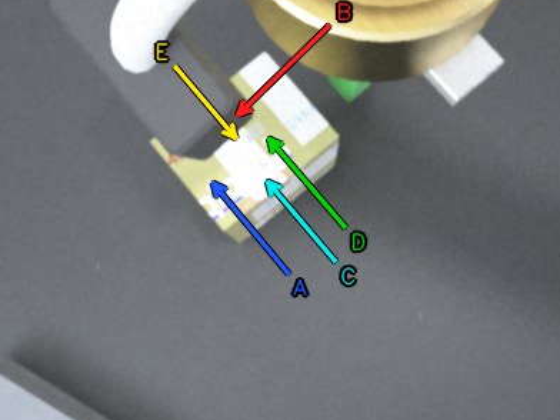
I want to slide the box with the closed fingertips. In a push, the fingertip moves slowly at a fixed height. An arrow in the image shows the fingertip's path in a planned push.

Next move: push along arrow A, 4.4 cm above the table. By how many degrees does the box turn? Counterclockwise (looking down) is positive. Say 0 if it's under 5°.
-29
